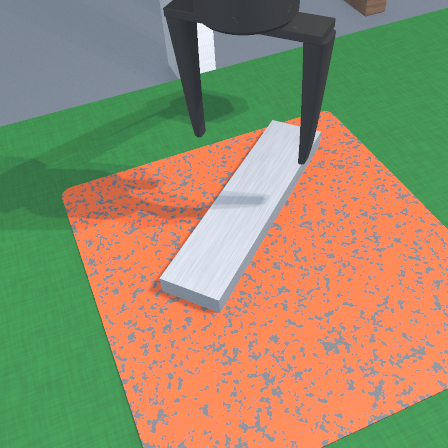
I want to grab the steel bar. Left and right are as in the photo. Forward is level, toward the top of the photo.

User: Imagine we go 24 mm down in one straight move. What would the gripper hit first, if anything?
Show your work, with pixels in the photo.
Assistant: Path of the gripper's tip: [250, 147] to [250, 171]
Height above the table: 53 mm to 30 mm
Nothing is in the way.
Answer: Nothing
